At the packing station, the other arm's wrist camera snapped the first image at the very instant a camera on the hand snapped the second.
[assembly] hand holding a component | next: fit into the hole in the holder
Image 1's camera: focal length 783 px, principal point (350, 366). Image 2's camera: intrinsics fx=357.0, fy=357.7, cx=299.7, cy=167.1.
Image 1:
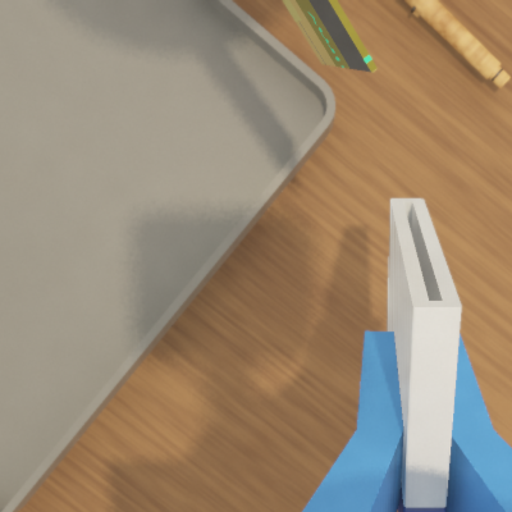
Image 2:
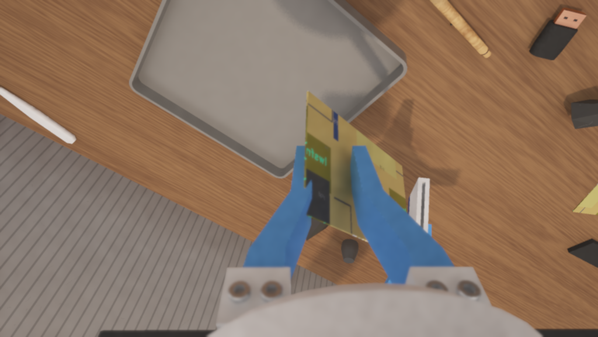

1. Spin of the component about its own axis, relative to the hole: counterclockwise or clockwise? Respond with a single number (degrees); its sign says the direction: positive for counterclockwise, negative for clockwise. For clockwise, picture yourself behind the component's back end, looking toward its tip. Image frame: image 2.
+10

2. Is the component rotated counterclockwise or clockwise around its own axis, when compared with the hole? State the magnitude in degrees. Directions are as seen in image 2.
counterclockwise, 10 deg

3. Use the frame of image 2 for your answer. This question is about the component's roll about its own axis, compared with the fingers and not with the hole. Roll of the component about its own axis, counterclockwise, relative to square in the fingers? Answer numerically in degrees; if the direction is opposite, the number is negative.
-3

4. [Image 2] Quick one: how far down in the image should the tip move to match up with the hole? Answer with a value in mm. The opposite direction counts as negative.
+1

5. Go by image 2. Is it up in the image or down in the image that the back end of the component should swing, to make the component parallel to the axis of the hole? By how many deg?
down, 5 deg

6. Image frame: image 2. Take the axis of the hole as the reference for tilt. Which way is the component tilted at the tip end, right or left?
Right

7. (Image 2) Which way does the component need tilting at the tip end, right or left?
Left
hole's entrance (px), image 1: (419, 242)
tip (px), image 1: (344, 66)
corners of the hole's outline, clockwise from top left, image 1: (403, 202), (412, 202), (442, 299), (428, 299)
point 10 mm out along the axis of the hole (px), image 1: (422, 186)
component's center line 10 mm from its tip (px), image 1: (309, 8)
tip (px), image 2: (406, 210)
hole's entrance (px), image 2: (422, 223)
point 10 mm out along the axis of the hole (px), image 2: (425, 219)
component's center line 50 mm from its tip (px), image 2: (356, 178)
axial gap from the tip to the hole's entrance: 29 mm
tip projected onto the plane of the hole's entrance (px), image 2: (399, 223)
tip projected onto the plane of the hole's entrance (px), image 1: (344, 244)
